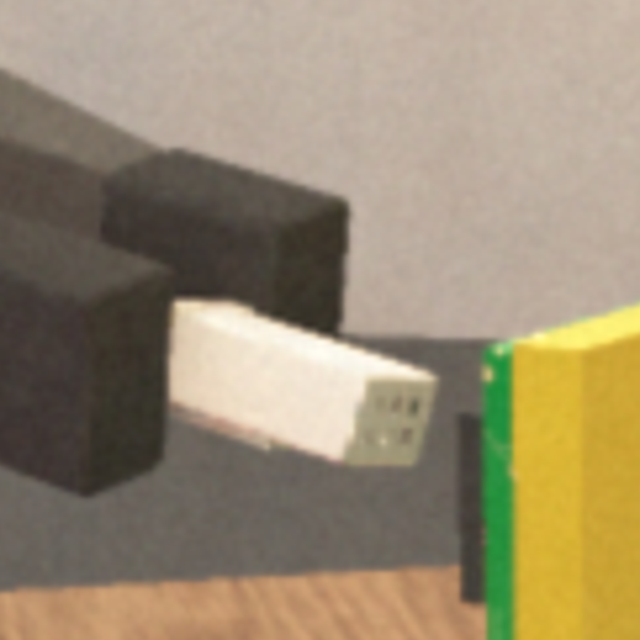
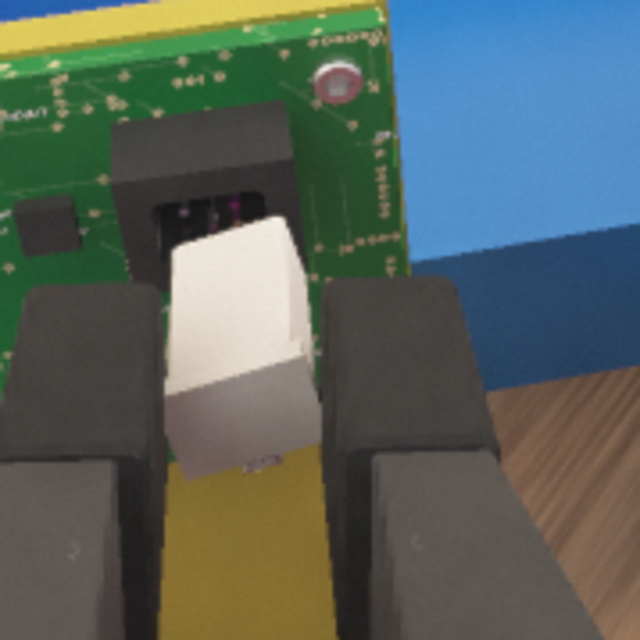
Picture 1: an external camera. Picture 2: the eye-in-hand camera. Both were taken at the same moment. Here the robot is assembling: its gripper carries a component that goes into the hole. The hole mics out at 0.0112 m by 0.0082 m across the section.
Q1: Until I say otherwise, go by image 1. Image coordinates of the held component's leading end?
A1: (392, 421)
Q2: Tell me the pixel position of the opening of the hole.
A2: (523, 486)
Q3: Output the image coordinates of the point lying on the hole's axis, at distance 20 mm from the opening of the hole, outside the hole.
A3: (309, 460)
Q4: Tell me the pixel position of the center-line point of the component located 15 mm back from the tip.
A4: (241, 368)
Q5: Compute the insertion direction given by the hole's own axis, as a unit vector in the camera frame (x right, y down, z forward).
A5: [0.69, 0.12, -0.71]
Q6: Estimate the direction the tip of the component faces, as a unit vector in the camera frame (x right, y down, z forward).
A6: [0.67, 0.30, -0.68]
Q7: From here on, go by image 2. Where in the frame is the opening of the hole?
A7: (211, 228)
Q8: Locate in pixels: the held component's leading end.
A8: (240, 263)
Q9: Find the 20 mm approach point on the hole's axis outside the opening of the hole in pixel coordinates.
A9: (223, 390)
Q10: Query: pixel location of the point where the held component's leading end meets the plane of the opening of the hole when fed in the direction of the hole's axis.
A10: (233, 188)
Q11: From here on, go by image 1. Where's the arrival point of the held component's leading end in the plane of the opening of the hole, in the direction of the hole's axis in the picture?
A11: (503, 433)
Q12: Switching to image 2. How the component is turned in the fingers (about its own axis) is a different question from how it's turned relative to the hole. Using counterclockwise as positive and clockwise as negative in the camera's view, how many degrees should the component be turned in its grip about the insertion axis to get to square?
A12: -17.8°
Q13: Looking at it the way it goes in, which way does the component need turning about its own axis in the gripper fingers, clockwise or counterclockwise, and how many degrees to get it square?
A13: 17.8° clockwise
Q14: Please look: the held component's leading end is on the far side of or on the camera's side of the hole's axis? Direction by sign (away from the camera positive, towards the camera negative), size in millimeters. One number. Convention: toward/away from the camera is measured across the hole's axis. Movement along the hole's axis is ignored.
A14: -4.9
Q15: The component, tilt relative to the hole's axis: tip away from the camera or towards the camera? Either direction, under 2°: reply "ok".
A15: away
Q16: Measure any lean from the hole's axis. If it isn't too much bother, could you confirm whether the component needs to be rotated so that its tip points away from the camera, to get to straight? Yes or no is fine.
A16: No
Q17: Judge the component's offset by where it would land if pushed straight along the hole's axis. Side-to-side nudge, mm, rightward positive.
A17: -2.4 mm
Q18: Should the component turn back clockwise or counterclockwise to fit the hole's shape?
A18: clockwise
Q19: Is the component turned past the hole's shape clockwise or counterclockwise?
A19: counterclockwise
